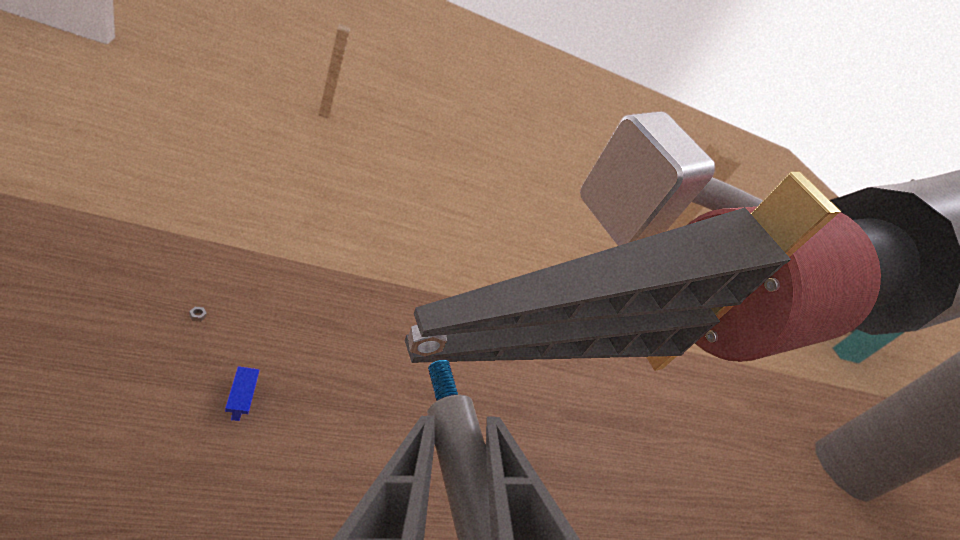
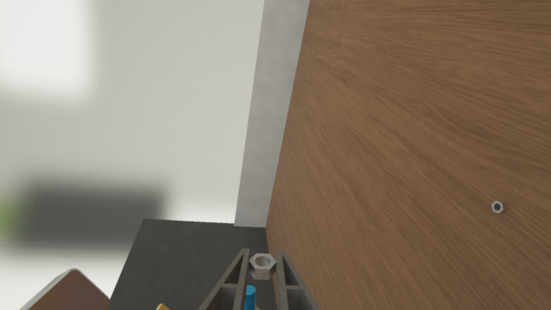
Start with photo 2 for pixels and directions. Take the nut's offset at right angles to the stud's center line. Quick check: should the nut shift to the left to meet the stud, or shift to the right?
It should shift to the left.

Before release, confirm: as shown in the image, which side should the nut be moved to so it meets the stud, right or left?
Left

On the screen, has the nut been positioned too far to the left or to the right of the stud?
It has been positioned too far to the right.

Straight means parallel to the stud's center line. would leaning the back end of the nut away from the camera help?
yes

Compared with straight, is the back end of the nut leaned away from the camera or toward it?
Toward the camera
